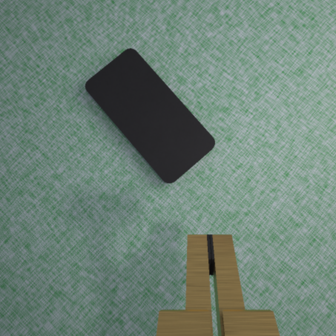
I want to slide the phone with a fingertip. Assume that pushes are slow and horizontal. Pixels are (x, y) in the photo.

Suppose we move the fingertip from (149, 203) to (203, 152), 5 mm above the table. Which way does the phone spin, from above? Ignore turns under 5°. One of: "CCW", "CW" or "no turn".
CCW
